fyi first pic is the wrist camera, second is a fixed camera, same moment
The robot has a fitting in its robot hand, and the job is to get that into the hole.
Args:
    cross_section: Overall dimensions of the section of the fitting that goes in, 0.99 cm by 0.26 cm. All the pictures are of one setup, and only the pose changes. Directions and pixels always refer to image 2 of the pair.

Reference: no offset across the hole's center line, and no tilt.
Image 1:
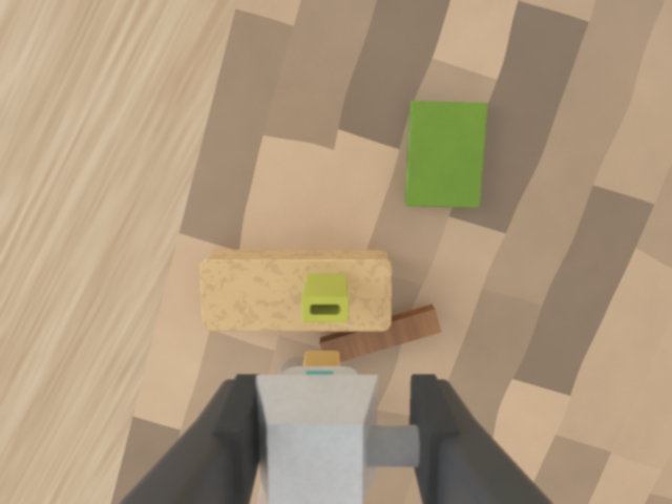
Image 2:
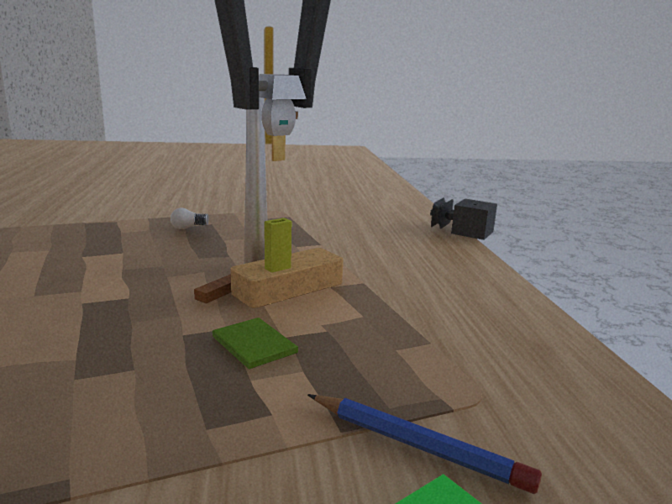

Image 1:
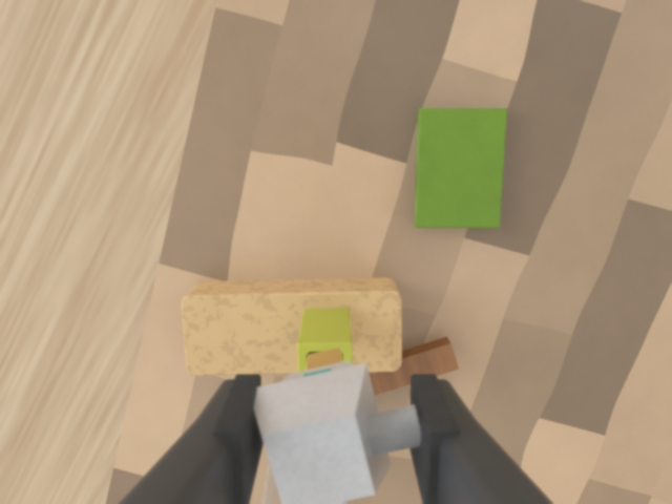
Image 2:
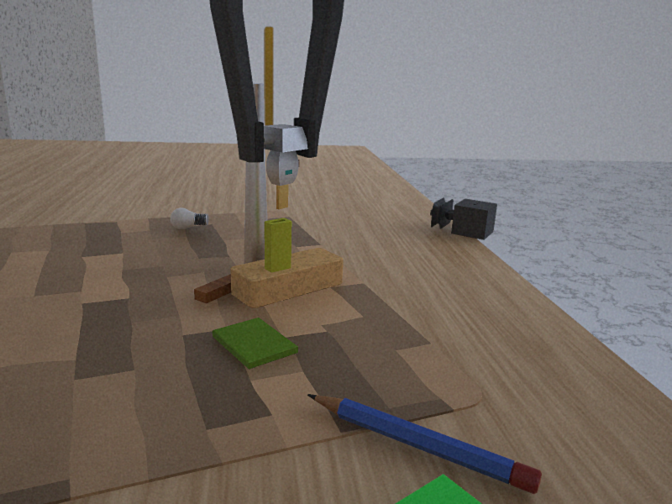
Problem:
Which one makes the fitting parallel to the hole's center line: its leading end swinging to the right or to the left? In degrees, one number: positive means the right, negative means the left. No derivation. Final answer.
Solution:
0.0
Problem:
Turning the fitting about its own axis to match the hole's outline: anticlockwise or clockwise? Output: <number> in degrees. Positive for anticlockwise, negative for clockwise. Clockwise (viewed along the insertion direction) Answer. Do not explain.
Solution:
-12.1
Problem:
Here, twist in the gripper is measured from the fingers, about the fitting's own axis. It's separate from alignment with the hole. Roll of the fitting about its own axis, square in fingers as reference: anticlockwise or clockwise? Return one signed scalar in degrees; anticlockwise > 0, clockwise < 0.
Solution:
13.4
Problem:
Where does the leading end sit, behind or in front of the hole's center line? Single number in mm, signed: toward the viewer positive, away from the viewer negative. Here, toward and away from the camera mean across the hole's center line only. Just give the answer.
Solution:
5
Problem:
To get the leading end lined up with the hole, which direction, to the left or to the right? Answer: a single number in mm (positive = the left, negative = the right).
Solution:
3

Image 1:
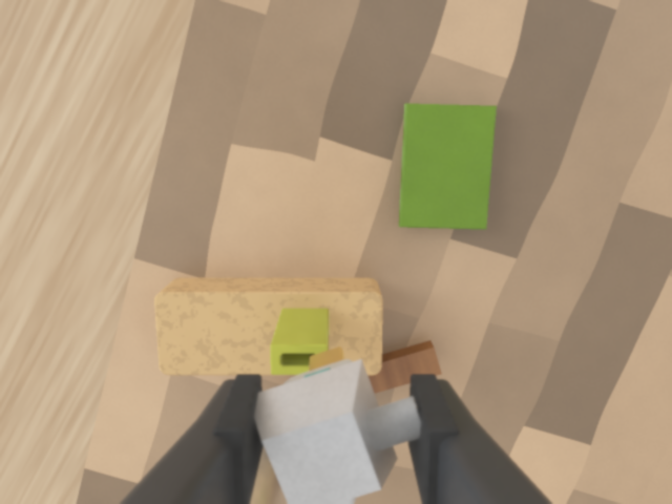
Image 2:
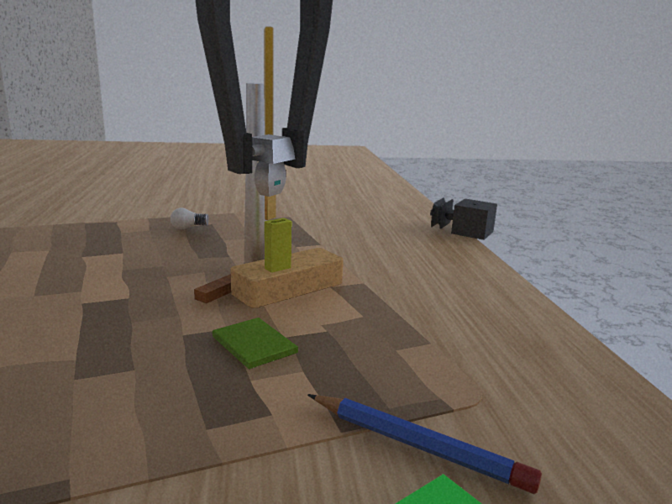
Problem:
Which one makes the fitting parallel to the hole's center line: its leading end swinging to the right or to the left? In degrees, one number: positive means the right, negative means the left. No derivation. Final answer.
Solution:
0.0
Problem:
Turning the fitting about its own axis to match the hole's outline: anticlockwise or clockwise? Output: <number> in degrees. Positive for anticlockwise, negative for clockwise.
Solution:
-19.2
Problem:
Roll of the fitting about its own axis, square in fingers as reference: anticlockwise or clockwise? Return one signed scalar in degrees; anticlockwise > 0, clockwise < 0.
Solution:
19.2
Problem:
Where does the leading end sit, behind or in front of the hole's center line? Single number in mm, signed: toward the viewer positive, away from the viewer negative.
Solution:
7
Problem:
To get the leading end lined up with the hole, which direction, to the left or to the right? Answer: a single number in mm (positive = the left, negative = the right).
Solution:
-5
